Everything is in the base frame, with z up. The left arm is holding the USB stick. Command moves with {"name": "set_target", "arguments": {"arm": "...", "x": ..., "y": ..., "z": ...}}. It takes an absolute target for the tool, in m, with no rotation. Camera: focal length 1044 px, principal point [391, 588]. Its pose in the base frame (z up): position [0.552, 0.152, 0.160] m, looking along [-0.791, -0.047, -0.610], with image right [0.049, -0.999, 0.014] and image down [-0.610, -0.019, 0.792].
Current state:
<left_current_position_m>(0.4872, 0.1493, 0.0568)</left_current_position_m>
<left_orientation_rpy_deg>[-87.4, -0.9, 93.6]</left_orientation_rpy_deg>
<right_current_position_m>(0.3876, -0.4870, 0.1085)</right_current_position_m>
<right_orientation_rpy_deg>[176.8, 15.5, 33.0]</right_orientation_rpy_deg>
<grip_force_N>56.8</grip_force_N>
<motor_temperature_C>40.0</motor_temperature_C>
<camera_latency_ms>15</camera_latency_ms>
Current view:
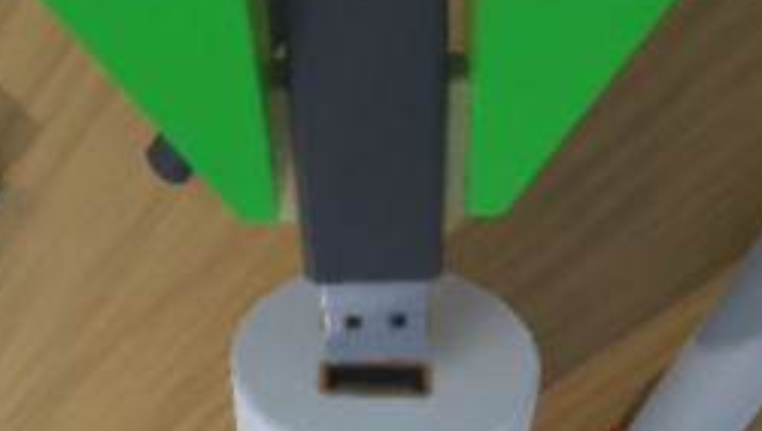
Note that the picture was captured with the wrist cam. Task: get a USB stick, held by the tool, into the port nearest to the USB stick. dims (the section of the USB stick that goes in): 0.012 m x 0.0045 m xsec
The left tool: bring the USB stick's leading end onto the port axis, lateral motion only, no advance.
{"name": "set_target", "arguments": {"arm": "left", "x": 0.4872, "y": 0.1493, "z": 0.0568}}
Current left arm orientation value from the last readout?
[-87.4, -0.9, 93.6]
